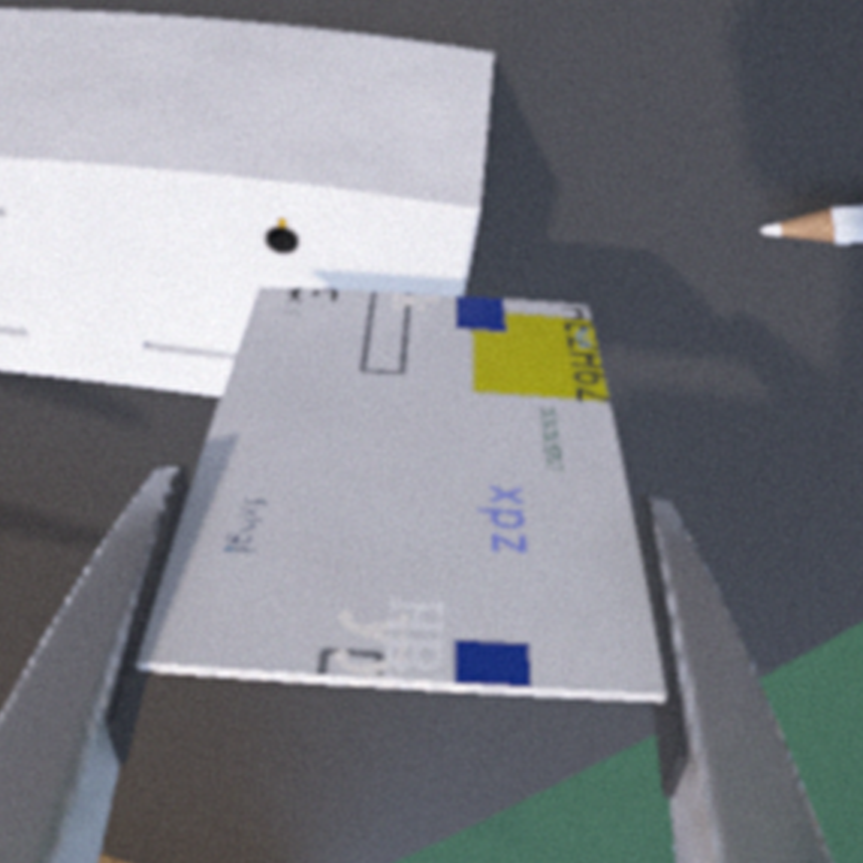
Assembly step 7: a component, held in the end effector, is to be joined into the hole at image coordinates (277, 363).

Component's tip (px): x=423, y=295
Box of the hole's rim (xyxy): [141, 341, 417, 387]
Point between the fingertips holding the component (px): x=412, y=500
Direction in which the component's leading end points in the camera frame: [0.04, -0.66, 0.75]
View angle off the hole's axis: 45.1°
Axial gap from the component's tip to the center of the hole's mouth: 17 mm
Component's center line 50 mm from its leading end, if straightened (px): x=389, y=537
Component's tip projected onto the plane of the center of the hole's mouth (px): x=432, y=235

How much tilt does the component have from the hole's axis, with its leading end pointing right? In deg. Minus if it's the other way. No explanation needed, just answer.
-0.8

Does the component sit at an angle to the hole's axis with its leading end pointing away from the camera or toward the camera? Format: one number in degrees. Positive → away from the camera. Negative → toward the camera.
13.9

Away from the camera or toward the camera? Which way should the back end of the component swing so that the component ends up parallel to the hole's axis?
Away

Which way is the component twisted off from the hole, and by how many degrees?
Counterclockwise, 4.4°

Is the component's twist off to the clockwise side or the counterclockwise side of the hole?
counterclockwise

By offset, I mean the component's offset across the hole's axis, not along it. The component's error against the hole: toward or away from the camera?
Toward
